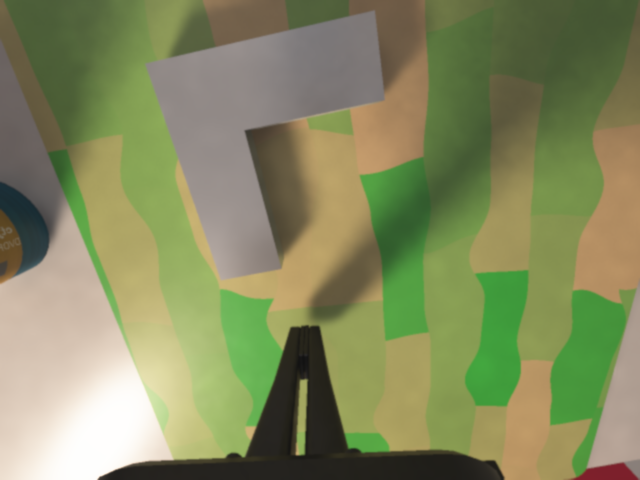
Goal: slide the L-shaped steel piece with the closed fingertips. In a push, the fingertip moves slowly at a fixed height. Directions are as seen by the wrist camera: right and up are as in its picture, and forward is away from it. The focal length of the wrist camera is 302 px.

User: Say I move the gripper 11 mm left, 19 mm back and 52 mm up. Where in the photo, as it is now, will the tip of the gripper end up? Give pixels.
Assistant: (280, 240)

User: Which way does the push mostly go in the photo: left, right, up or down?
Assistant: up

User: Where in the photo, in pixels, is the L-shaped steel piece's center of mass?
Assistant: (254, 140)

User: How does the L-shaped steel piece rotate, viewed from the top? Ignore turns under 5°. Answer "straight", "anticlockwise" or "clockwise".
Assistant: straight
